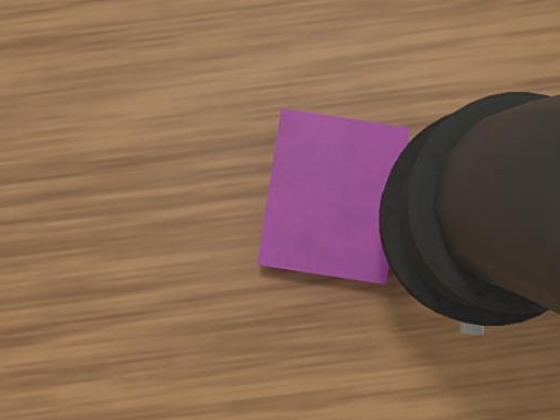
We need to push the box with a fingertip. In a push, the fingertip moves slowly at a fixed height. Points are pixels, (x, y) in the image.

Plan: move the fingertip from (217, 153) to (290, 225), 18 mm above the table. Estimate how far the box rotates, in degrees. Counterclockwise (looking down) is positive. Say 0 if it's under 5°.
17
